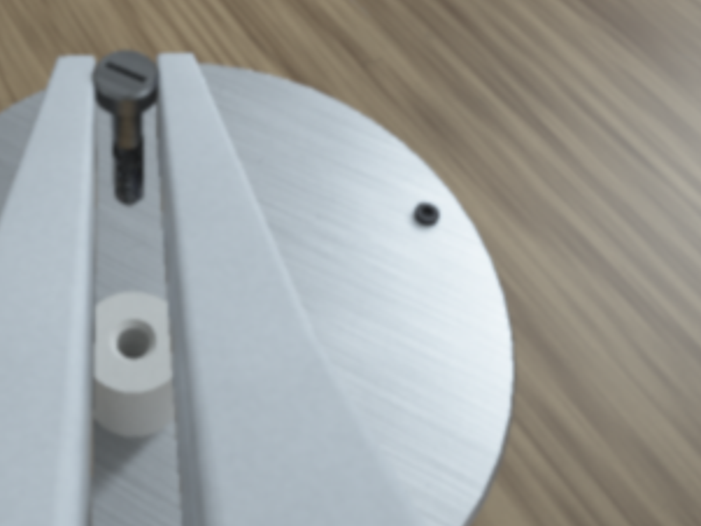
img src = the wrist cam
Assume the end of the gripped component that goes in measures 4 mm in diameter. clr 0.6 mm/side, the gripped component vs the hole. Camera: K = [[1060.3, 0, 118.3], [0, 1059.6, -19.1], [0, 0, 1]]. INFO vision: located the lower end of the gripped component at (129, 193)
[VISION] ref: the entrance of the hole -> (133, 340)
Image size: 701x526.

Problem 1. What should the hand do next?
It's lined up and straight, so push it straight in.
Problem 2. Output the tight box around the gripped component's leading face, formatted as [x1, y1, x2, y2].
[113, 180, 144, 206]
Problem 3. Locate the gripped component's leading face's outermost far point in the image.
(129, 180)
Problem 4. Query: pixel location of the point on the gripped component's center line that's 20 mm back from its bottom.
(126, 89)
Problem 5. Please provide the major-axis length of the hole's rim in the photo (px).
34 px
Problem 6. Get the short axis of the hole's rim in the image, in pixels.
32 px
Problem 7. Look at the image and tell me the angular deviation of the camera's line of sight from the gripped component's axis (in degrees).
35.8°
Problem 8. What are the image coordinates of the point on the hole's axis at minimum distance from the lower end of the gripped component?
(129, 191)
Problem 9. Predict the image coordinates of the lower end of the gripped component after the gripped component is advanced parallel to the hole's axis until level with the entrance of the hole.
(132, 342)
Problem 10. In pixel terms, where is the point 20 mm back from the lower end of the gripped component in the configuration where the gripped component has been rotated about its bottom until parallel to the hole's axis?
(126, 89)
